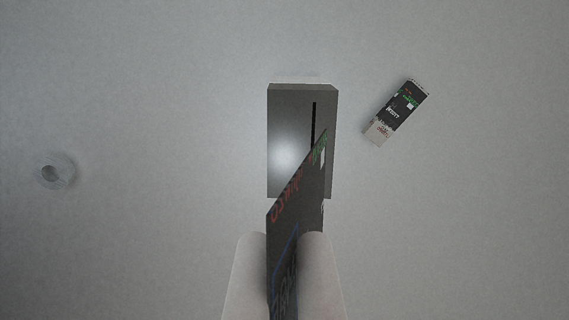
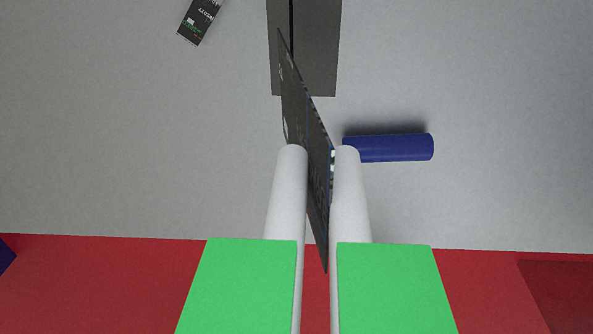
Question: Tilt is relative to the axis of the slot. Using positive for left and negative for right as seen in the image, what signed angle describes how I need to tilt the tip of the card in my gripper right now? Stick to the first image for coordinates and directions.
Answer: 14°
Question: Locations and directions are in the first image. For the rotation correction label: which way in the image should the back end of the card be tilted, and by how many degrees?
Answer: Right, 14°
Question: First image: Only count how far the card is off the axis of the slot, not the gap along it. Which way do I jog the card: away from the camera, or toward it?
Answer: toward
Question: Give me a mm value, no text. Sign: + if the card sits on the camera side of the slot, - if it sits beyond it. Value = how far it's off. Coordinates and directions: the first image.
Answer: -2
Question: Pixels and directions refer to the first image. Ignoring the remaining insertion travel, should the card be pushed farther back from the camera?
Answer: No.
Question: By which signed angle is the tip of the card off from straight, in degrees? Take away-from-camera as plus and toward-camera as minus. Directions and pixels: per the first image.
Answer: +6°
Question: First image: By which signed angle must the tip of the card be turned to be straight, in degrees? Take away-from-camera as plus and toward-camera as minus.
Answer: -6°
